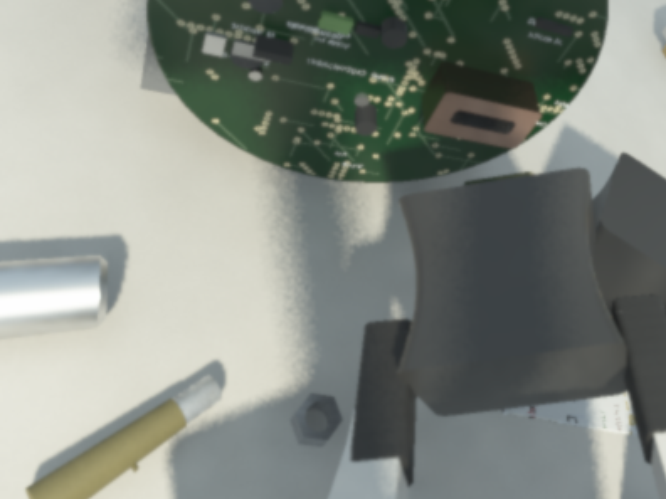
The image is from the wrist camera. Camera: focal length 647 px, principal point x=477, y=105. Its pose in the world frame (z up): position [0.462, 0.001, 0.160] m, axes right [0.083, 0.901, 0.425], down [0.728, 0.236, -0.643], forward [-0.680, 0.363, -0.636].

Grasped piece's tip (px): x=499, y=181
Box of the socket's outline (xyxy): [448, 109, 518, 135]
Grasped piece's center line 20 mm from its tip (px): x=507, y=261
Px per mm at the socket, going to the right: 3.9
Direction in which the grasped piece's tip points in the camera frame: [-0.07, -0.78, 0.63]
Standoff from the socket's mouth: 21.5 mm
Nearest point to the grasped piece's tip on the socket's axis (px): x=495, y=191
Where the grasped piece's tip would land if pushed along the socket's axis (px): x=486, y=112

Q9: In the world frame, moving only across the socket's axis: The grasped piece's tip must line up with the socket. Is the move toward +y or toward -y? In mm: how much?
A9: 1.0 mm +y

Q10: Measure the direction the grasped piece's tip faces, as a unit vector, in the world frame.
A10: [-1.00, -0.02, 0.07]

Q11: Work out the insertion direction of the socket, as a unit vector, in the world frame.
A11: [-1.00, -0.05, 0.00]

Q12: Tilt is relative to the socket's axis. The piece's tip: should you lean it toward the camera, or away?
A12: away

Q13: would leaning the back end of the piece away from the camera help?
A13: no

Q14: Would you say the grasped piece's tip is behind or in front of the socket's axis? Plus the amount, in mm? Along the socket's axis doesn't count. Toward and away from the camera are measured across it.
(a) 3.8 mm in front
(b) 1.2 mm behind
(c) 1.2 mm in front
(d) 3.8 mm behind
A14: a

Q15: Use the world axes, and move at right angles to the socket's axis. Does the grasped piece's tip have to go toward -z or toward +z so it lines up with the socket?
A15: -z

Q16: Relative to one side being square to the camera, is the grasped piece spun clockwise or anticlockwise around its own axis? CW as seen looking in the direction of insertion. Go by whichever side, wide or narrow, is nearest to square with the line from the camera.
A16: Anticlockwise

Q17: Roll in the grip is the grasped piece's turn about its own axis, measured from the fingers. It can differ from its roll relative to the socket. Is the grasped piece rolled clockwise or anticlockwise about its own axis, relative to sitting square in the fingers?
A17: Anticlockwise

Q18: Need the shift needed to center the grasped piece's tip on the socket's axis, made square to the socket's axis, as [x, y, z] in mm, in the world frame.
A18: [0.0, 1.0, -3.8]

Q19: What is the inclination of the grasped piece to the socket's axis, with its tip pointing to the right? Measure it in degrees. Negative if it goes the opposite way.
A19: 4

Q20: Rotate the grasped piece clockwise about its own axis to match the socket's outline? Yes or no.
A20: Yes

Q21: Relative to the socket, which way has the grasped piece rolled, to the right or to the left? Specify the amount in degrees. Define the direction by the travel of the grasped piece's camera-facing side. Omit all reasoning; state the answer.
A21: 36° left
